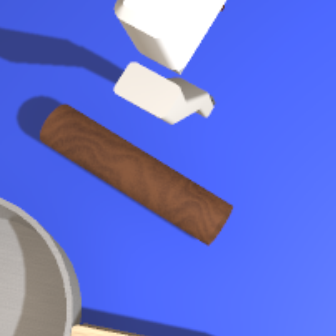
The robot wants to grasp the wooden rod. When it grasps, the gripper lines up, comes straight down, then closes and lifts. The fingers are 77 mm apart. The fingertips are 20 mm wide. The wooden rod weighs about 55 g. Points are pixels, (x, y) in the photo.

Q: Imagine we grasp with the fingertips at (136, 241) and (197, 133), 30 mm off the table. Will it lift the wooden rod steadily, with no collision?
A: No
